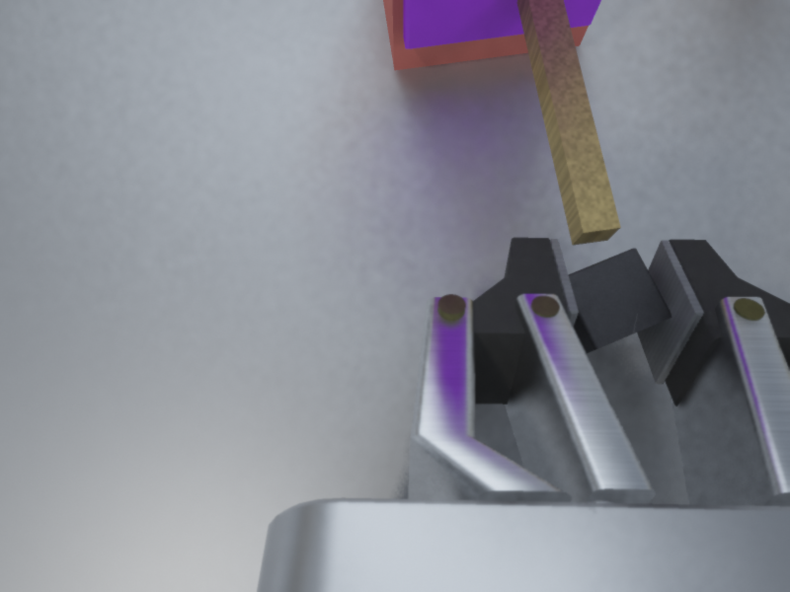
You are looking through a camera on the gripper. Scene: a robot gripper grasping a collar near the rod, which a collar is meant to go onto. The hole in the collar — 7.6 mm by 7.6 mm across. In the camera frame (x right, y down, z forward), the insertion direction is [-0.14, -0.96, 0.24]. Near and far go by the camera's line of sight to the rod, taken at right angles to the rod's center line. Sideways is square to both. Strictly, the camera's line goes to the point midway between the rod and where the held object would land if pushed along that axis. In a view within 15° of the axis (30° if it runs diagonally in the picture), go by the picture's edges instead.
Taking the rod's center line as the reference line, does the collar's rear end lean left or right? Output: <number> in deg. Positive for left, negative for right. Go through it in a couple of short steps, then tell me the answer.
Leading end at (585, 273)
10 mm back along its center line: (608, 319)
If it were straight, that would be at (596, 322)
The difference has a component of 12.4 px right
At about 5.41 px/mm, that's 12.4 / 5.41 = 2.3 mm
Its rear end leans asin(2.3 / 10) = 13° that way, so its leading end points left
Answer: -13

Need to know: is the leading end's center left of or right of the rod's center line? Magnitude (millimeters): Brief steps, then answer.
Leading end at (585, 273), rod at (595, 236)
Gap along the axis ≈ 4.7 mm
Pushed straight on, it lands at (579, 251)
Its miss has a component of 18.8 px left
Scale that way ≈ 5.45 px/mm
Offset = 18.8 / 5.45 = 3.4 mm
Answer: Left, 3.4 mm

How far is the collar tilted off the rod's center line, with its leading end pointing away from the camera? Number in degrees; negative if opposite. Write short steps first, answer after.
If it were straight, the collar would be seen about 77° from end-on
It's seen about 83° from end-on
Its rear end leans 83 - 77 = 6° away from the camera, so its leading end points toward the camera
Answer: -6

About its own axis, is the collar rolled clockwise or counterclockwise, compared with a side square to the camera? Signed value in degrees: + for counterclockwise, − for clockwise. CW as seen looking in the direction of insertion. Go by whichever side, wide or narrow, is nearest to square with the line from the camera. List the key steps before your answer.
Across its leading end, its midline runs from (548, 288) to (620, 258)
Square to the camera, that would run from (547, 291) to (624, 255)
So it's rolled about 23° clockwise
Answer: -23

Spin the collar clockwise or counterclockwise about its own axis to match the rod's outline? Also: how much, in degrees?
0 degrees

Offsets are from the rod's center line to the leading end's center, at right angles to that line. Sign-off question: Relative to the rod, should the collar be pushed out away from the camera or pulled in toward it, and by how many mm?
In toward the camera, 7.7 mm

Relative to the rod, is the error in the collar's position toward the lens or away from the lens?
Away from the lens

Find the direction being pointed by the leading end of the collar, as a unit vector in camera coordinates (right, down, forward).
[-0.38, -0.90, 0.22]

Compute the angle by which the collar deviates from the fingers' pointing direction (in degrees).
38 degrees

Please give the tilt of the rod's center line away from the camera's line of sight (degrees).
74 degrees

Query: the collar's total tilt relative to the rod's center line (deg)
14 degrees
